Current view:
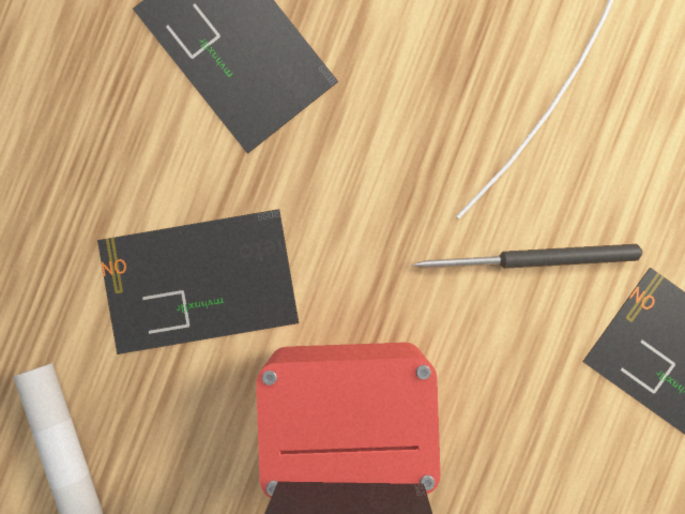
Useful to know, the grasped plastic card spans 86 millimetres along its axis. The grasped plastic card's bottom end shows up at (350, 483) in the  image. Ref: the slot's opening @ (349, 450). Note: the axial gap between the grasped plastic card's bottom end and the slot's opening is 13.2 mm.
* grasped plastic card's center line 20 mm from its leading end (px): (349, 507)
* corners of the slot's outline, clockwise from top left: (283, 451), (415, 446), (415, 449), (283, 454)
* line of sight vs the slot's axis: 20°
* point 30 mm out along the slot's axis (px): (350, 483)
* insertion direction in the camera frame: [0.00, 0.00, 1.00]
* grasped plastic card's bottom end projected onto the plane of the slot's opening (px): (350, 469)
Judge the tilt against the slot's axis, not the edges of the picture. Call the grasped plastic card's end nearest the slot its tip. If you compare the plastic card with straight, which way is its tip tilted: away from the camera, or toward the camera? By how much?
Away from the camera, 2 degrees
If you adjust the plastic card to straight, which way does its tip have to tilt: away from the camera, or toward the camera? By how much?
Toward the camera, 2 degrees
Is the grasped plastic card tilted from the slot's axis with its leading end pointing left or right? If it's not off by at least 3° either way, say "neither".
neither
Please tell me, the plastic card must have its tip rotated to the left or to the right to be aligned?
To the left.
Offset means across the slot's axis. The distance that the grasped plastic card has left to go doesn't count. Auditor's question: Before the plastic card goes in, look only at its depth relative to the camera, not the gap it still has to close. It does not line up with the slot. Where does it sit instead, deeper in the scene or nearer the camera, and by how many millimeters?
Deeper in the scene, 7.2 mm
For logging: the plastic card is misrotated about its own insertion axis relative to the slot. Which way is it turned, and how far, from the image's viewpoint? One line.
clockwise 2 degrees
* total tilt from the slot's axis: 3°
